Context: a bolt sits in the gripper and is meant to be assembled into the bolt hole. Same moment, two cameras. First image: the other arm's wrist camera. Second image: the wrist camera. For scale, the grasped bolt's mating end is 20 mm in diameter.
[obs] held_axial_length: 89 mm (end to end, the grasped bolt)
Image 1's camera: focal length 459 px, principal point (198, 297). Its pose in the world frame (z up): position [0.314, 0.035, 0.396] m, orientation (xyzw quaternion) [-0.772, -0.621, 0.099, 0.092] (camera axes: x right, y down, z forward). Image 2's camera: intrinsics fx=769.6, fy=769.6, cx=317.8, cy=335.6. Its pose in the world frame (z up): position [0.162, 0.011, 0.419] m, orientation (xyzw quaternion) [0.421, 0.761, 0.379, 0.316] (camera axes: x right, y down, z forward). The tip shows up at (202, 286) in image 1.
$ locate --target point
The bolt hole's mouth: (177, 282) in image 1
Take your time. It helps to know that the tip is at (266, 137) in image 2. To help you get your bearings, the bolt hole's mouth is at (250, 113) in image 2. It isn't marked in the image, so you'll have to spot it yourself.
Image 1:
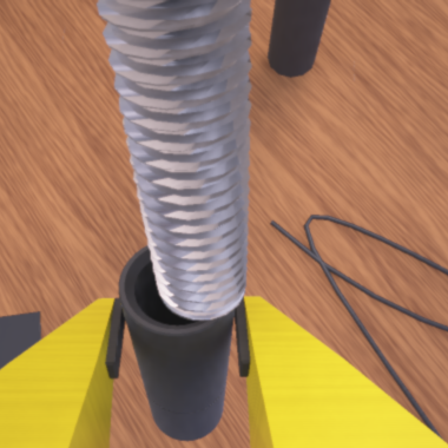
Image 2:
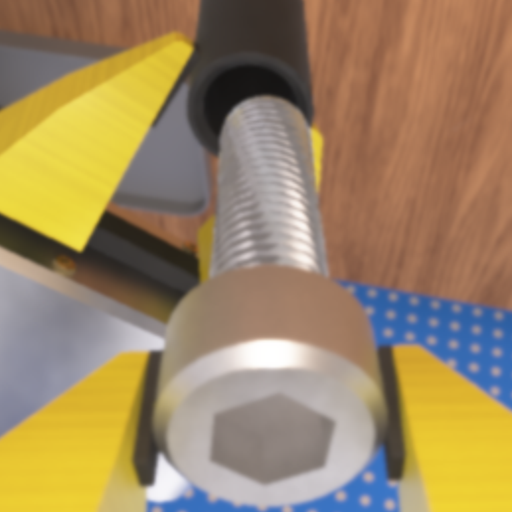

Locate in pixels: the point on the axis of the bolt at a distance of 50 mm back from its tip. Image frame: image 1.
(180, 60)

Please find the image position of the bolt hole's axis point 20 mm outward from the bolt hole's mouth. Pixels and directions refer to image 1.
(173, 223)

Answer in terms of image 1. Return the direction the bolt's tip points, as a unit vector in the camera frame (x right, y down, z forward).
[0.07, 0.61, 0.79]

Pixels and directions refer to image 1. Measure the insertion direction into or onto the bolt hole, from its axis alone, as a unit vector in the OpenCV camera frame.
[0.01, 0.54, 0.84]

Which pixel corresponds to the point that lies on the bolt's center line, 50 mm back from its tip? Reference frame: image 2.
(268, 268)

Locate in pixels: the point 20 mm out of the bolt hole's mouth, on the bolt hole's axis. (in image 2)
(249, 167)

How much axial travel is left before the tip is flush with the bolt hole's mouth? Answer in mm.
1.1 mm

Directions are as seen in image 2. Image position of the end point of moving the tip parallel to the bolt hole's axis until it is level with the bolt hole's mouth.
(266, 134)

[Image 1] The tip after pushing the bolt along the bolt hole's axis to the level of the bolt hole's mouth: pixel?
(202, 289)

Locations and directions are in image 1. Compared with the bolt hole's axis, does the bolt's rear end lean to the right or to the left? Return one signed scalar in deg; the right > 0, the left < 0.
-3.4

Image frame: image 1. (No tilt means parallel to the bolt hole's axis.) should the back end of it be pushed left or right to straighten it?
right

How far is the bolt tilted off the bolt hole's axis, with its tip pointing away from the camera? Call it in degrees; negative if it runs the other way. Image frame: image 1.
-5.2

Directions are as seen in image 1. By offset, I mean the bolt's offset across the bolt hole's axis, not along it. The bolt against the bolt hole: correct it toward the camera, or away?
away

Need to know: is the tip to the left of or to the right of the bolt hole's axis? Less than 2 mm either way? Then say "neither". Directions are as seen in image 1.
right

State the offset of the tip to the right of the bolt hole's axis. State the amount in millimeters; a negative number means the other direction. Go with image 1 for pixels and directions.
5.6

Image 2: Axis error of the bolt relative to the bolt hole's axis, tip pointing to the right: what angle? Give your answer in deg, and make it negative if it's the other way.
0.0

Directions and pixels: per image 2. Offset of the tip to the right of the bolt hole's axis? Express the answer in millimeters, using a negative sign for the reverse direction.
3.4

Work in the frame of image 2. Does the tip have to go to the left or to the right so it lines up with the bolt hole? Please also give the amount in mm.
left, 3.4 mm
